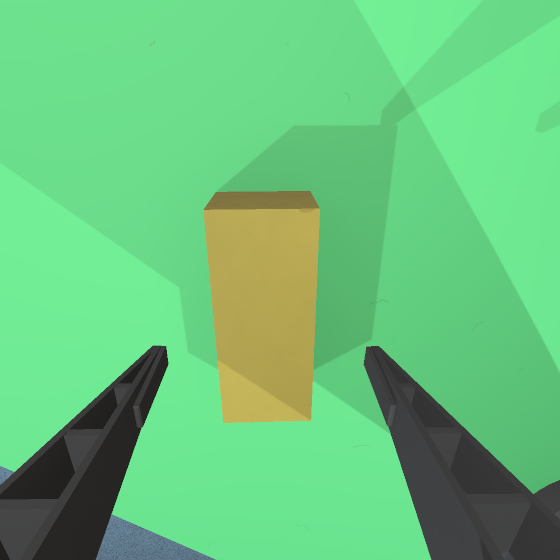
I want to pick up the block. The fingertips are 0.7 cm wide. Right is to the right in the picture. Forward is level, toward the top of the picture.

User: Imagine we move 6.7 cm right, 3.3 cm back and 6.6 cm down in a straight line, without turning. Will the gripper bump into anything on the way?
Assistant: Yes.
